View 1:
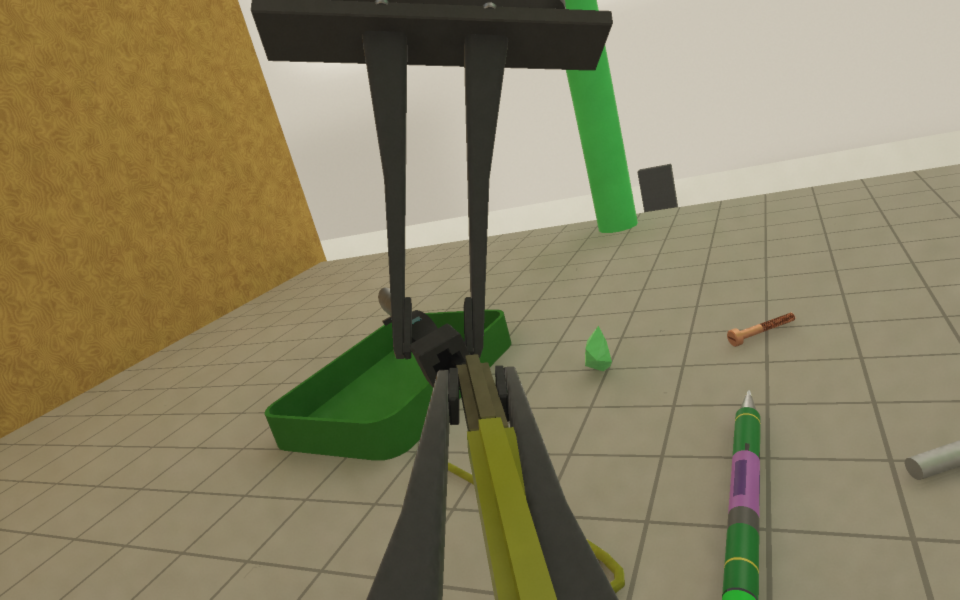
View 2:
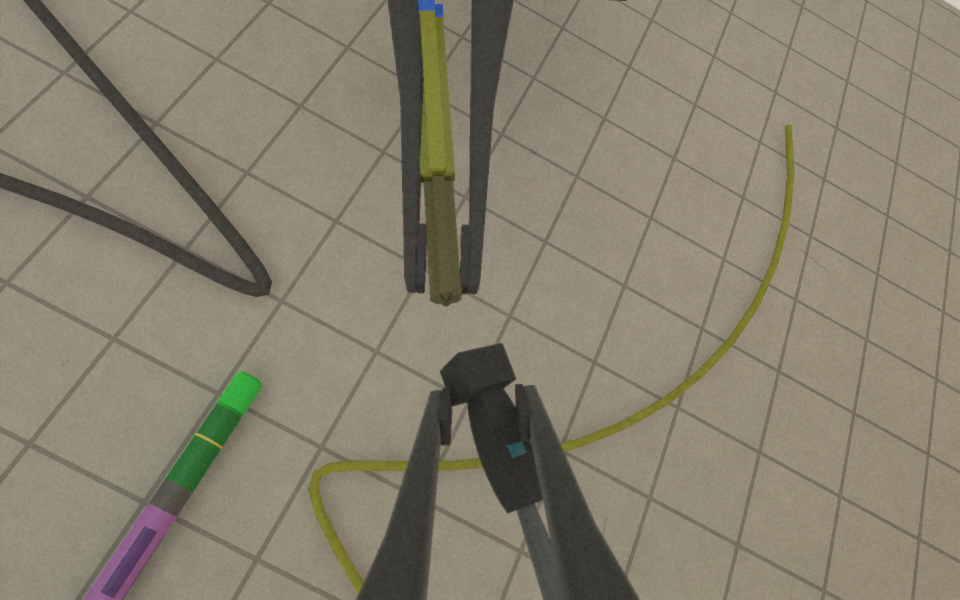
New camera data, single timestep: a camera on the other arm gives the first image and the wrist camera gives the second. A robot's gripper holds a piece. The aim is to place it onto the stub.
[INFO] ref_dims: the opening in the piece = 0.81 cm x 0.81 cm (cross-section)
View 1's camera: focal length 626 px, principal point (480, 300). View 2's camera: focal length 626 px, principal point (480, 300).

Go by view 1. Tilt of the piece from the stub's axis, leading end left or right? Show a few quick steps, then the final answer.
Leading end at (448, 363)
50 mm back along its center line: (399, 312)
If it were straight, that would be at (439, 306)
The difference has a component of 39.6 px left
At about 3.02 px/mm, that's 39.6 / 3.02 = 13.1 mm
Its rear end leans asin(13.1 / 50) = 15° that way, so its leading end points right
=> Right
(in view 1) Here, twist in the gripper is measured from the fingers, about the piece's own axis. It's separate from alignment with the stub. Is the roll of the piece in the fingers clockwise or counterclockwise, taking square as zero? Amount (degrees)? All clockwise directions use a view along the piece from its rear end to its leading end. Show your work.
Across its leading end, its midline runs from (428, 376) to (469, 351)
Square in the fingers, that would run from (425, 366) to (471, 361)
So it's rolled about 25° clockwise
=> 25° clockwise
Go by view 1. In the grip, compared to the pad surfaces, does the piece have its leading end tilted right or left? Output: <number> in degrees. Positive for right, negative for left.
17
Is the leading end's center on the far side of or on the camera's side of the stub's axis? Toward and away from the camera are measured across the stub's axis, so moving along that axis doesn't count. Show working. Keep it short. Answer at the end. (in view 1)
View 1: leading end at (448, 363), stub at (472, 367)
View 2: leading end at (470, 356), stub at (446, 303)
Let g be the gap along the axis, d the offset away from view 1's camera, and s the offset to the right in view 1
s ≈ -5.4 mm
In view 1 it looks 2.4 mm out along the axis: 0.4 g - 0.92 d - 0.04 s = 2.4
In view 2 it looks 12.9 mm out along the axis: 0.94 g + 0.35 d - 0.06 s = 12.9
Solving: g = 12.3 mm, d = 3.0 mm
=> Far side
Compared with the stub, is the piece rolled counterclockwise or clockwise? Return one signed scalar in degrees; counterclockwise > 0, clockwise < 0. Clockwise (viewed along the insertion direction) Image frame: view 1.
-21
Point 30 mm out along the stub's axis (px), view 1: (461, 326)
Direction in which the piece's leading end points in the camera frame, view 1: [0.37, 0.25, -0.90]
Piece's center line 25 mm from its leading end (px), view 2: (508, 459)
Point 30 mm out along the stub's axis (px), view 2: (454, 431)
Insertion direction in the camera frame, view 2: [-0.08, -0.93, 0.35]
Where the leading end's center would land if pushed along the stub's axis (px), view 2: (466, 307)
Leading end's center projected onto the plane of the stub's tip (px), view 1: (452, 383)
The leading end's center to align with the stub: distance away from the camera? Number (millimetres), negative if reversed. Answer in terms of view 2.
-4.0
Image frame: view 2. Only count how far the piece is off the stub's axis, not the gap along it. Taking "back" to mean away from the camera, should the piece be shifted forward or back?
forward
